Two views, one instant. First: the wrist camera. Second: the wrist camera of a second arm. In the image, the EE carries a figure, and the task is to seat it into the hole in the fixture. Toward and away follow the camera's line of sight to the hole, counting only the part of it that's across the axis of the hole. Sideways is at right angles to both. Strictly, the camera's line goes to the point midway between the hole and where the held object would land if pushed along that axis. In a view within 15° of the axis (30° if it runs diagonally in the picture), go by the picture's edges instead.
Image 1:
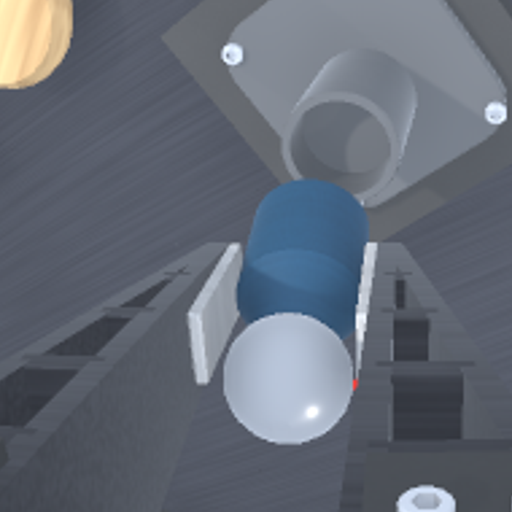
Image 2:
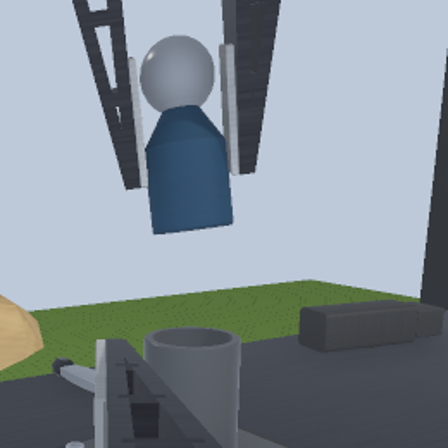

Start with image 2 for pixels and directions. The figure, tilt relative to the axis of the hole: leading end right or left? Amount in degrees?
Right, 7 deg
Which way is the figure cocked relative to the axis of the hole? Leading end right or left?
Right
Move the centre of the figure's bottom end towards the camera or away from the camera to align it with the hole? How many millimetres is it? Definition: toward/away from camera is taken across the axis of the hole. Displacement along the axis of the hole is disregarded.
Towards, 4.1 mm
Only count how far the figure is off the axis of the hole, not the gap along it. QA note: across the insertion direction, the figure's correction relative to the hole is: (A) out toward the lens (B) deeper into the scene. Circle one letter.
A
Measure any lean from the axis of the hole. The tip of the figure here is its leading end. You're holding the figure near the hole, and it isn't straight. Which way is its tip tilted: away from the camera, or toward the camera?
toward
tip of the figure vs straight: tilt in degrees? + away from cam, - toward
-6°
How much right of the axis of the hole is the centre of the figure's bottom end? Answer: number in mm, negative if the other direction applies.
-0.3
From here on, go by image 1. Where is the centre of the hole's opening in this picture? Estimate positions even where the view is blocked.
[339, 149]
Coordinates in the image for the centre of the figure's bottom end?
[311, 227]
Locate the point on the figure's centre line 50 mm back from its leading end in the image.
[283, 413]
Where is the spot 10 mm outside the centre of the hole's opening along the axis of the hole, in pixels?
[331, 166]
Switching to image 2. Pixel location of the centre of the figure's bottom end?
[193, 229]
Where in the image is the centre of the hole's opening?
[192, 336]
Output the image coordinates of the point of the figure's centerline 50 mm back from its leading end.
[174, 47]
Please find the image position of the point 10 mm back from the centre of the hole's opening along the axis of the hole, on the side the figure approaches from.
[192, 303]
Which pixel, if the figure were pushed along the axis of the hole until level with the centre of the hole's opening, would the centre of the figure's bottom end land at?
[191, 333]
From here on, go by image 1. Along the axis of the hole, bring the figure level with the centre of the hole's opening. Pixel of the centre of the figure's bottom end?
[339, 165]
